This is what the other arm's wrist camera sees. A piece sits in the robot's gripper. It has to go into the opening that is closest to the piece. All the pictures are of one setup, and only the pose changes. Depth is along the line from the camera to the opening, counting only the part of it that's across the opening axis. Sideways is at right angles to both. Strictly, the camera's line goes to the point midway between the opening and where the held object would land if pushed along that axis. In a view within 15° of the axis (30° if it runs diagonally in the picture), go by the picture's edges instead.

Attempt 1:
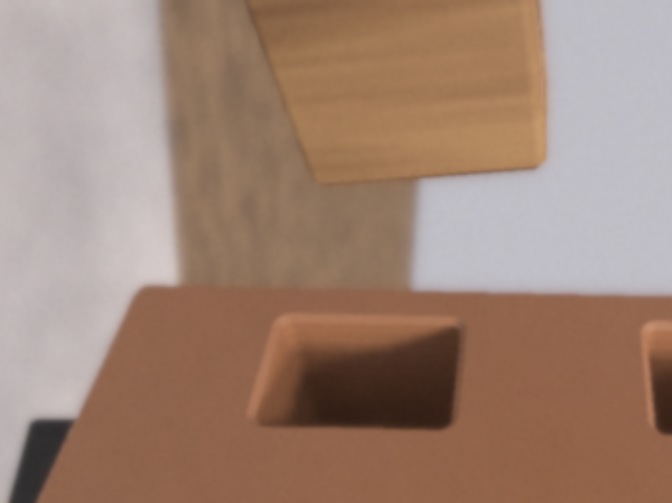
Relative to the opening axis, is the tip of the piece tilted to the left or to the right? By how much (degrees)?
6° right

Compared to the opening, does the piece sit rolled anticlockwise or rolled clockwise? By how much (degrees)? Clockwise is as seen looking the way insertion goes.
0°

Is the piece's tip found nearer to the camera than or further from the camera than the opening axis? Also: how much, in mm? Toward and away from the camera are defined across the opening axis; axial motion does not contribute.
5 mm further

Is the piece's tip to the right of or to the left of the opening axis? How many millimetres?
11 mm right
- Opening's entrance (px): (361,368)

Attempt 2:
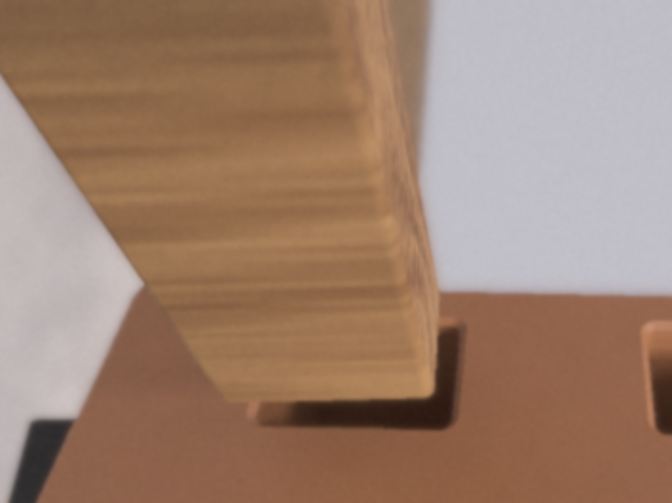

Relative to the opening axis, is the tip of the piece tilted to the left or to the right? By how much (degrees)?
3° right

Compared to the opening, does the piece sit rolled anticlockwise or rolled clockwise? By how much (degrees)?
2° anticlockwise

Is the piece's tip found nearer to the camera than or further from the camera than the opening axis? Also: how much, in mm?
2 mm nearer

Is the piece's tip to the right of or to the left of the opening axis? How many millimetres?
2 mm left
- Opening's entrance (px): (361,368)

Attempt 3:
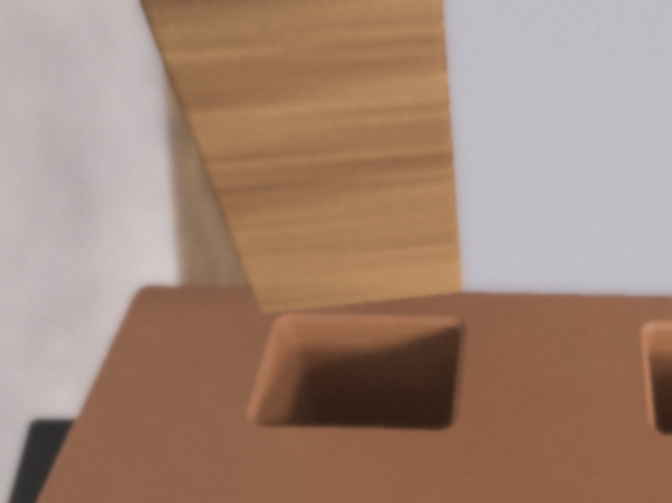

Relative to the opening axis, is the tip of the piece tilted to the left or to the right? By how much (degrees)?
1° left

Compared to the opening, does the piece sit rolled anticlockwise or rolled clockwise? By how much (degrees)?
11° anticlockwise

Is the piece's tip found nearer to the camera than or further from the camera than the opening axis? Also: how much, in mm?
6 mm further

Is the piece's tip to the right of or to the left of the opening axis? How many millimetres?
3 mm right
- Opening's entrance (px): (361,368)

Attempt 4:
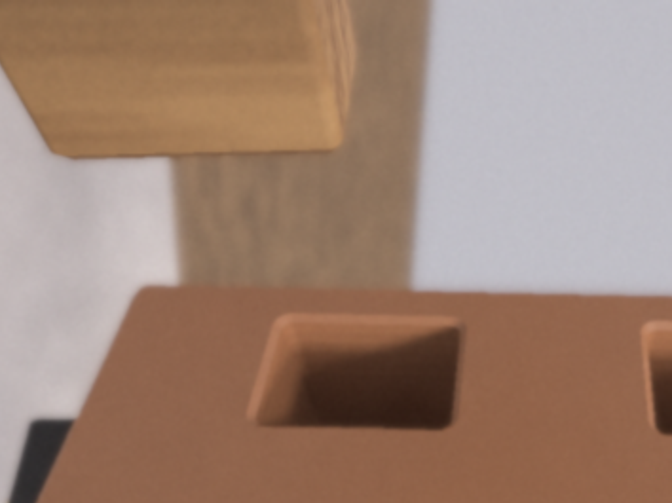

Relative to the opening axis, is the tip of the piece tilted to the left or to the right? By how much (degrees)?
0°

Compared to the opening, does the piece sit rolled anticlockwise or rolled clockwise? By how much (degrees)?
4° anticlockwise

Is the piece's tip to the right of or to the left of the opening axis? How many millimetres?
5 mm left
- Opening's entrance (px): (361,368)
